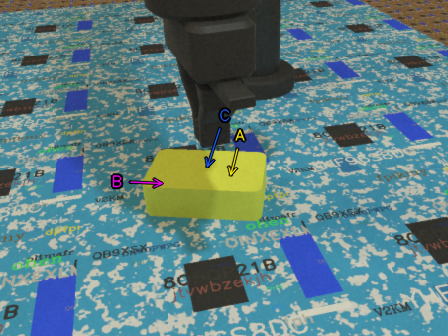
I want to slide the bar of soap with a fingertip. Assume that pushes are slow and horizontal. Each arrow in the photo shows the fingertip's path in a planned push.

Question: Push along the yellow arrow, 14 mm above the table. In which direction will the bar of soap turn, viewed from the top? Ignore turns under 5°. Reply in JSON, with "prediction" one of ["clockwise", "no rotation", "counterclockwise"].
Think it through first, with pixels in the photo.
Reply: The push goes from [237, 148] to [230, 175].
In the photo, it goes mostly down.
The center of mass is at [207, 182].
The push's line passes right of the center of mass.
Pushing down, right of the center of mass, turns it clockwise.
Answer: {"prediction": "clockwise"}
